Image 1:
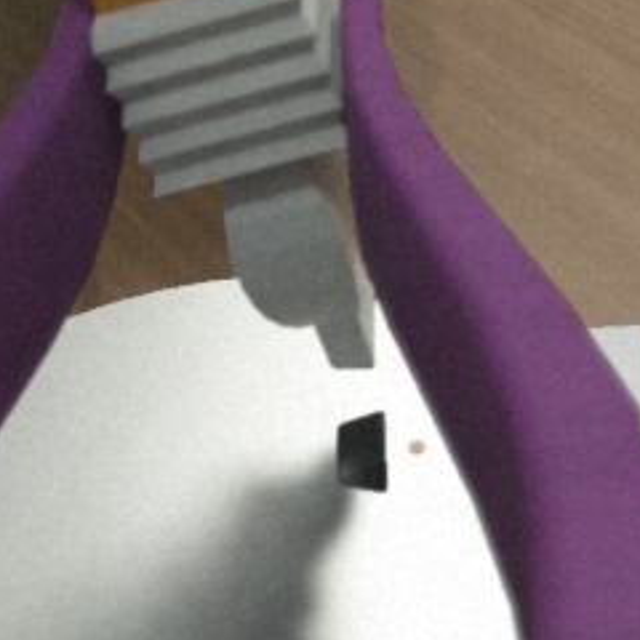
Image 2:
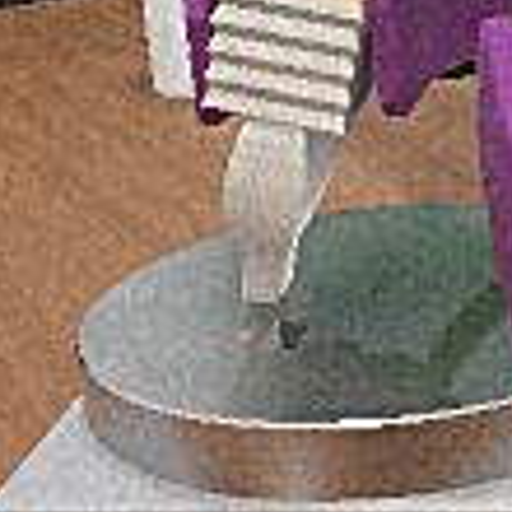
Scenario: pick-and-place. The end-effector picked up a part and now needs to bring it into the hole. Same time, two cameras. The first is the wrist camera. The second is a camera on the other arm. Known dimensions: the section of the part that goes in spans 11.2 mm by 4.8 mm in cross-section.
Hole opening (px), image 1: [361, 451]
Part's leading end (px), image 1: [354, 341]
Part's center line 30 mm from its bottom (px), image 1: [252, 81]
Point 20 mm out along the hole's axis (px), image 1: [351, 291]
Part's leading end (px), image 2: [268, 286]
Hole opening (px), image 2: [284, 336]
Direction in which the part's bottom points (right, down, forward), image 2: [-0.15, 0.92, 0.36]
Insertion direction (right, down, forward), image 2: [0.09, 0.96, 0.26]
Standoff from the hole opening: 9.2 mm
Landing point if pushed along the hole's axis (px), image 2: [276, 352]
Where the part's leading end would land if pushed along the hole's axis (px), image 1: [358, 411]

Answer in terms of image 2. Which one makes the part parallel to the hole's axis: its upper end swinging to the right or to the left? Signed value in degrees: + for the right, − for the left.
-13

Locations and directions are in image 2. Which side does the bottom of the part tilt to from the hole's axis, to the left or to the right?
Left

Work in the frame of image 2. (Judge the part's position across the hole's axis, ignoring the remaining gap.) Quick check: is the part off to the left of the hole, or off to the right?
It's off to the left.

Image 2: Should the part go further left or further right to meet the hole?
right

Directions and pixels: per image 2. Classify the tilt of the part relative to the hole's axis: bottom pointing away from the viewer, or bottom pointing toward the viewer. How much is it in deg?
Away, 8°

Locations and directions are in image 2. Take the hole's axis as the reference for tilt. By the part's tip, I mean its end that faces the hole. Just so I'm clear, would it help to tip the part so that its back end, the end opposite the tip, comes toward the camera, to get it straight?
No

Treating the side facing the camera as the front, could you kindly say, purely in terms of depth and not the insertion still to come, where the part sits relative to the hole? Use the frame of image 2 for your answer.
In front of it

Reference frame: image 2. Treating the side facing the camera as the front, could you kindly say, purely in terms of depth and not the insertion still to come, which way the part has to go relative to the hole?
Toward the back

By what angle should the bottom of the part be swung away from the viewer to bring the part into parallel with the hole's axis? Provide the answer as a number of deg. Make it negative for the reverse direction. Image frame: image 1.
+5

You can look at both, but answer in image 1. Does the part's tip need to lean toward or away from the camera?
It needs to lean away from the camera.
